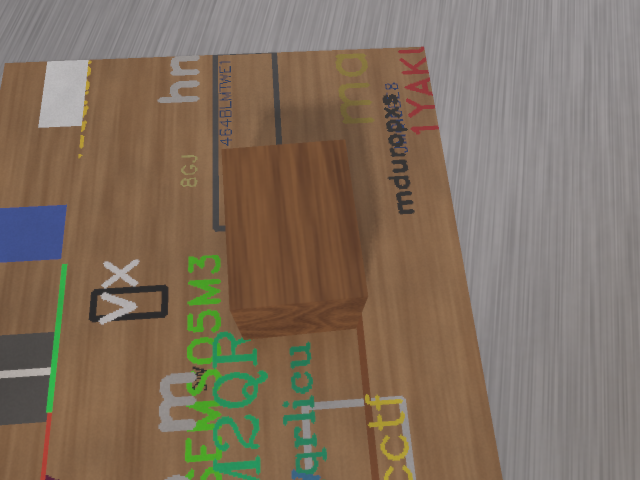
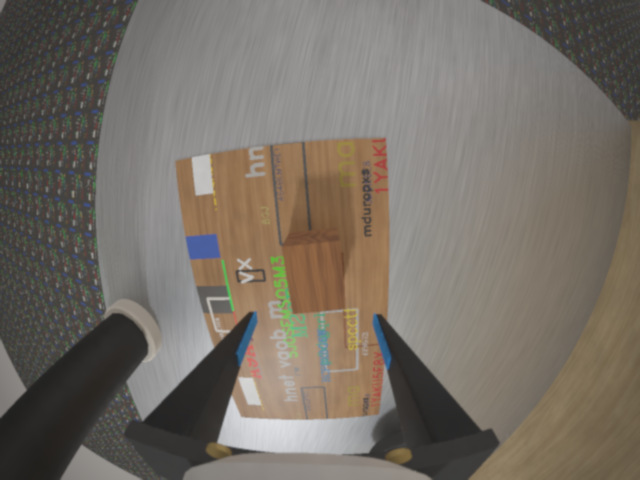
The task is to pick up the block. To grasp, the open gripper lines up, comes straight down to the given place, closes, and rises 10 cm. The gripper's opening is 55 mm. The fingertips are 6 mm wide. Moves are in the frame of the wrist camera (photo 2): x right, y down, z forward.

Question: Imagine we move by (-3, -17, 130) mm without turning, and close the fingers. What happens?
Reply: It's held firmly, and lifts cleanly.

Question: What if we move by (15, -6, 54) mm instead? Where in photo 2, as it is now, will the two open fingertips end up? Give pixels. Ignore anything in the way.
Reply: (297, 284) and (378, 285)

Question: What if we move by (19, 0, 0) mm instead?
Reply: (296, 317) and (410, 316)

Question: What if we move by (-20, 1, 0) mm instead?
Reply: (219, 315) and (331, 320)

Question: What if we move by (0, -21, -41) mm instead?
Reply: (225, 288) and (400, 291)
